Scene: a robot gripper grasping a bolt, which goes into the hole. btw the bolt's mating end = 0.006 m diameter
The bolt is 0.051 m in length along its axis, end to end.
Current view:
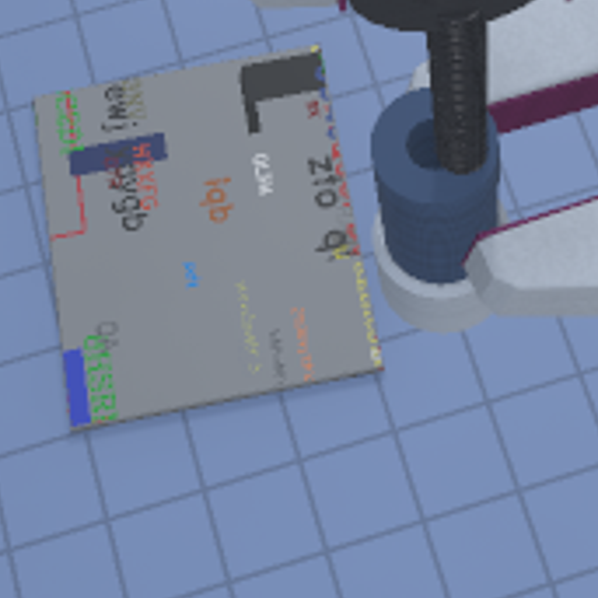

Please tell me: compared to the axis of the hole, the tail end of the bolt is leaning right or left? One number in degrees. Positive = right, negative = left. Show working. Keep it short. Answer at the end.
Tip at (462, 151)
30 mm back along its center line: (456, 18)
If it were straight, that would be at (456, 17)
The difference has a component of 0.5 px left
At about 10.58 px/mm, that's 0.5 / 10.58 = 0.0 mm
Its tail end leans asin(0.0 / 30) = 0° that way
So: 0
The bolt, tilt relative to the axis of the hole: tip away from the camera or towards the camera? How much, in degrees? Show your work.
Tip at (462, 151)
30 mm back along its center line: (456, 18)
If it were straight, that would be at (456, 17)
The difference has a component of 0.7 px towards the camera
At about 9.34 px/mm, that's 0.7 / 9.34 = 0.1 mm
Its tail end leans asin(0.1 / 30) = 0° that way
So: 0°
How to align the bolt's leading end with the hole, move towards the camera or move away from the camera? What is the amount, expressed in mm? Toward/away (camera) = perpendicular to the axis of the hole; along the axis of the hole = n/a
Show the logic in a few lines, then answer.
Tip at (462, 151), hole at (434, 144)
Gap along the axis ≈ 0.2 mm
Pushed straight in, it lands at (462, 152)
Its miss has a component of 9.8 px towards the camera
Scale that way ≈ 8.18 px/mm
Offset = 9.8 / 8.18 = 1.2 mm
So: Away, 1.2 mm
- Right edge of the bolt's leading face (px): (488, 150)
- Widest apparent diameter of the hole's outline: 57 px
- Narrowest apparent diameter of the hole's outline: 52 px
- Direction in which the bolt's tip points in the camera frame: [0.02, 0.34, 0.94]
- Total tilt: 0°
